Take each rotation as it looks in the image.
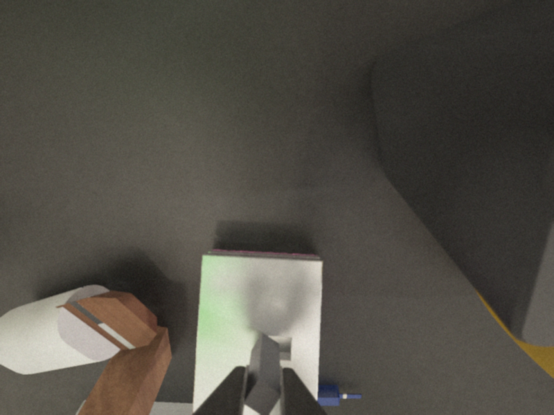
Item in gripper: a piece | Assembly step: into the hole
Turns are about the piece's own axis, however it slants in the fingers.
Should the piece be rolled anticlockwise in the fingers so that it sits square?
Yes
